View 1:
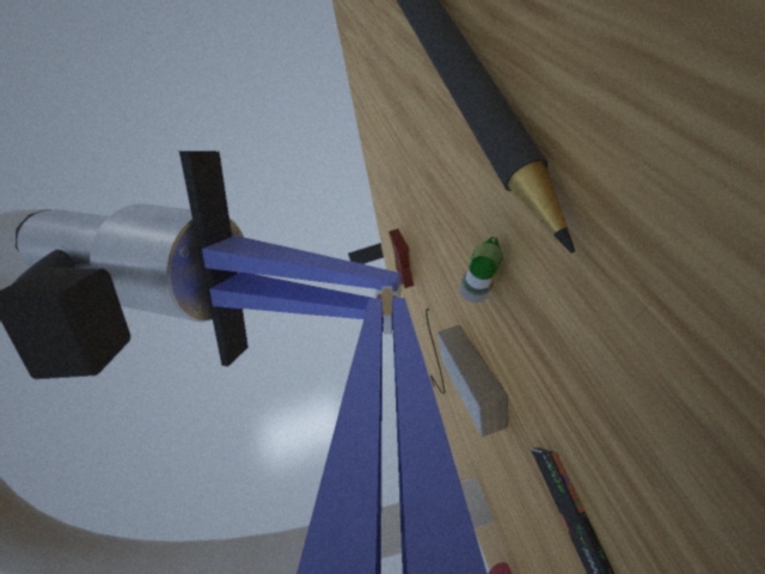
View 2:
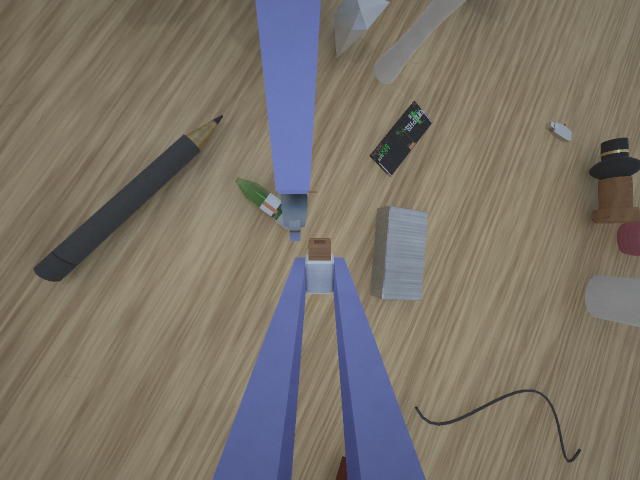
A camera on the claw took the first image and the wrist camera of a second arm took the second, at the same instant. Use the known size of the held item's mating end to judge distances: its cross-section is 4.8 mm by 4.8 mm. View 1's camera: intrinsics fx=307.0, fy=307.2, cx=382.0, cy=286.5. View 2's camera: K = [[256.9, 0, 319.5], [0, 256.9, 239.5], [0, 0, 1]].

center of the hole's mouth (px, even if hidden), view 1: (384, 310)
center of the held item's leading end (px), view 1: (387, 290)
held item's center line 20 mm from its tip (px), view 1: (387, 311)
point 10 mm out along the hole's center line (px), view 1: (381, 320)
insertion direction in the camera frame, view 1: [0.14, -0.41, 0.90]
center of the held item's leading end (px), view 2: (295, 240)
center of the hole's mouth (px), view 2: (319, 241)
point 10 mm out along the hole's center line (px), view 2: (319, 220)
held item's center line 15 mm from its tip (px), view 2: (294, 207)
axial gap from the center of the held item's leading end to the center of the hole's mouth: 0.5 mm
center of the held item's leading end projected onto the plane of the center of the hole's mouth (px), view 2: (295, 241)
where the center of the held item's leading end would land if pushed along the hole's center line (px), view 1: (387, 290)
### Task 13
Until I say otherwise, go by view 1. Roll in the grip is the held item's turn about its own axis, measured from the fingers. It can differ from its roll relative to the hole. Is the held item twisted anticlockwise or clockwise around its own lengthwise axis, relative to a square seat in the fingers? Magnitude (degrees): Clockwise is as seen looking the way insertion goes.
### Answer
Unclear from this view: somewhere between 17° clockwise and 13° anticlockwise. I'd look again from closer, or from another side.
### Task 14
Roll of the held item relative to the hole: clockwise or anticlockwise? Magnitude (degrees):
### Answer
Unclear from this view: somewhere between 18° clockwise and 12° anticlockwise. A closer look or another angle would help.
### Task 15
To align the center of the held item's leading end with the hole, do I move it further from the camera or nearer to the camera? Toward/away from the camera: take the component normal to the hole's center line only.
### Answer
further
